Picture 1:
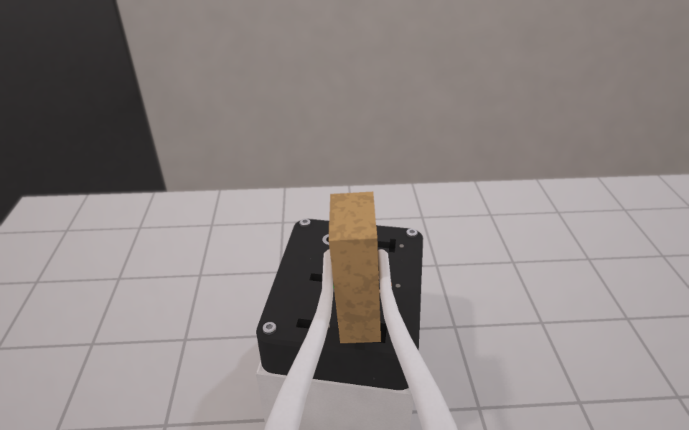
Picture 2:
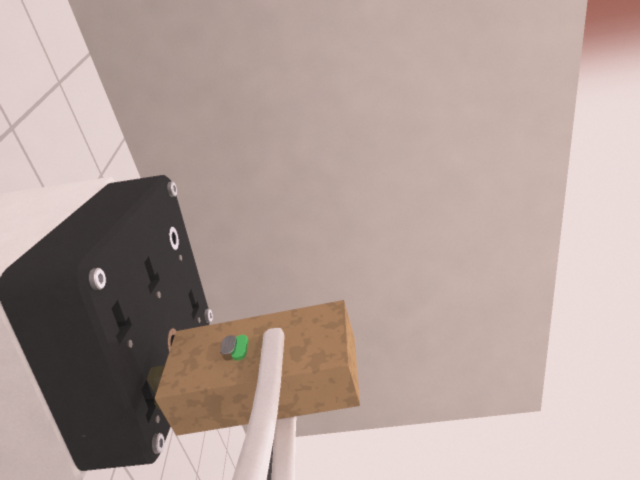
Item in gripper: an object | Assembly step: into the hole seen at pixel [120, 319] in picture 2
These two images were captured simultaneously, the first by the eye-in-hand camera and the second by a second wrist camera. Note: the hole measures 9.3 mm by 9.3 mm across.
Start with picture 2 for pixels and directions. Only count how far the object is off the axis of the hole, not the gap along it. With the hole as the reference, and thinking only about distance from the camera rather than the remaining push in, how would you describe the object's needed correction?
Closer to the camera
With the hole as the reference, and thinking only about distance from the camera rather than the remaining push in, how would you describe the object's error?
Further from the camera than the target
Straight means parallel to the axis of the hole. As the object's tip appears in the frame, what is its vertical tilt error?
Tip tilted down
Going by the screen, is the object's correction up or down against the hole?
The correction is up on the screen.
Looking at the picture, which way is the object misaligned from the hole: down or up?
Down
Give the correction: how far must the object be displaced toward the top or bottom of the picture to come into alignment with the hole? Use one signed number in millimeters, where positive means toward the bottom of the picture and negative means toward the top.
-18 mm
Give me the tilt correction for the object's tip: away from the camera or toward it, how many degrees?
Toward the camera, 2°
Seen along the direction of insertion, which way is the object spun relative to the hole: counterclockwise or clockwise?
It's spun counterclockwise.
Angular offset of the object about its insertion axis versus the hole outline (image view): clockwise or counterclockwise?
counterclockwise
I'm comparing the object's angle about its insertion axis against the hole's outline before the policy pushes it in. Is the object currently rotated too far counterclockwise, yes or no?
Yes.
